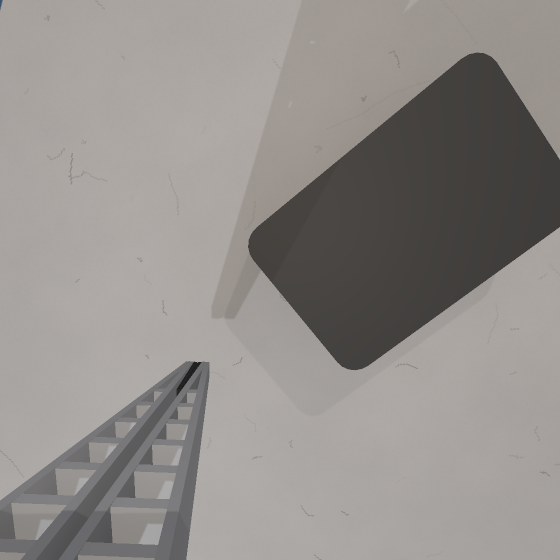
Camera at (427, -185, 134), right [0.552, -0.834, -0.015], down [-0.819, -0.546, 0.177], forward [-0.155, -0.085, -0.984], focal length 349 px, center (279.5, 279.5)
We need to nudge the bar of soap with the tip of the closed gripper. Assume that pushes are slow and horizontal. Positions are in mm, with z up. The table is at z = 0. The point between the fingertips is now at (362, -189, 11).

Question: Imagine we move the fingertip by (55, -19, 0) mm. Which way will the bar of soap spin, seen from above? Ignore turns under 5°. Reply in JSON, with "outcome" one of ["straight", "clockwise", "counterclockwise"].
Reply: {"outcome": "straight"}

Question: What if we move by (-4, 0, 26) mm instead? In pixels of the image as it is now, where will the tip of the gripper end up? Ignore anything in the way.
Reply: (171, 413)
